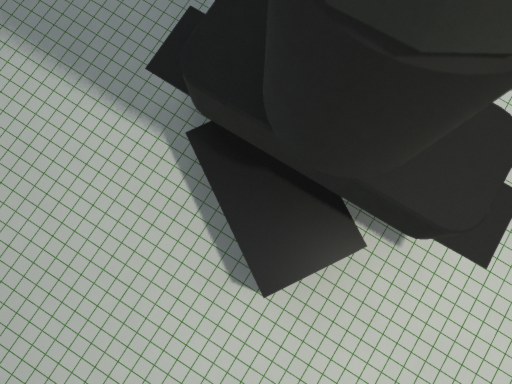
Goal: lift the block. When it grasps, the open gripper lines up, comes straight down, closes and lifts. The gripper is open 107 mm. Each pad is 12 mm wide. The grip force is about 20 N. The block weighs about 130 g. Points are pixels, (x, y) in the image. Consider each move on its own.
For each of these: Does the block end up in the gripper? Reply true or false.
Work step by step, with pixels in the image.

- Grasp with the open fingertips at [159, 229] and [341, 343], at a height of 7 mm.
Way in: clear.
The fingers overlap it by 24 mm from their tips.
They meet a corner or a slope.
That's too steep for friction to hold.
Answer: false

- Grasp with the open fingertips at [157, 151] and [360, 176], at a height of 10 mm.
Way in: clear.
The fingers overlap it by 22 mm from their tips.
Width at the pads: 71 mm
Once gripped, the pads press on it about 10° from head-on.
Weight: about 130 g
Center of mass: [272, 194], 19 mm horizontally from the middle of where it's gripped
The pads can hold that.
Answer: true

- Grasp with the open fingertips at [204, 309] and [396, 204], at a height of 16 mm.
Way in: clear.
The fingers overlap it by 15 mm from their tips.
Width at the pads: 52 mm
Once gripped, the pads press on it head-on.
Weight: about 130 g
Center of mass: [272, 194], 34 mm horizontally from the middle of where it's gripped
The pads can hold that.
Answer: true

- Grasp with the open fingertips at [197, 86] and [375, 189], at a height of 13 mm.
Way in: clear.
The fingers overlap it by 18 mm from their tips.
They meet a corner or a slope.
That's too steep for friction to hold.
Answer: false

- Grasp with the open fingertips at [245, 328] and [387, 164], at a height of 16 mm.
Way in: clear.
The fingers overlap it by 15 mm from their tips.
Width at the pads: 55 mm
Once gripped, the pads press on it about 10° from head-on.
Weight: about 130 g
Center of mass: [272, 194], 35 mm horizontally from the middle of where it's gripped
The pads can hold that.
Answer: true

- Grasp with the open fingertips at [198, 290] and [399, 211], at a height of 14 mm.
Way in: clear.
The fingers overlap it by 18 mm from their tips.
Width at the pads: 52 mm
Once gripped, the pads press on it about 5° from head-on.
Weight: about 130 g
Center of mass: [272, 194], 31 mm horizontally from the middle of where it's gripped
The pads can hold that.
Answer: true
